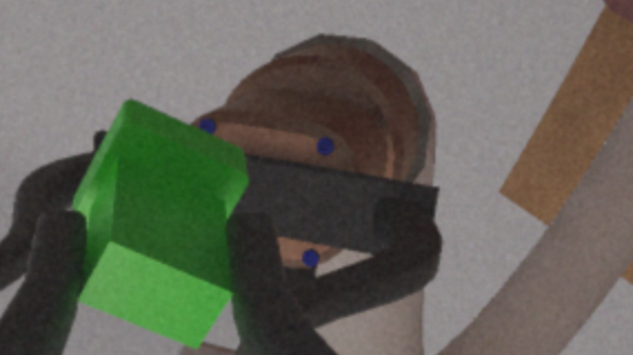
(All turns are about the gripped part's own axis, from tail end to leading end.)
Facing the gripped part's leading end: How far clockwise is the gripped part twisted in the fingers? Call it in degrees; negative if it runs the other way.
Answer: -25
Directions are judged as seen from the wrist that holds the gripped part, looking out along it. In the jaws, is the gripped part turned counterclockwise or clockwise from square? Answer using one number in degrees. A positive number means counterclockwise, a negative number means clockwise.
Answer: -25
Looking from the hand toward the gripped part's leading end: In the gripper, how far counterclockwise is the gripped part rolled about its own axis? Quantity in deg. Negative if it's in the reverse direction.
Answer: -25
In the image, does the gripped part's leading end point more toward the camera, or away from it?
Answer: away
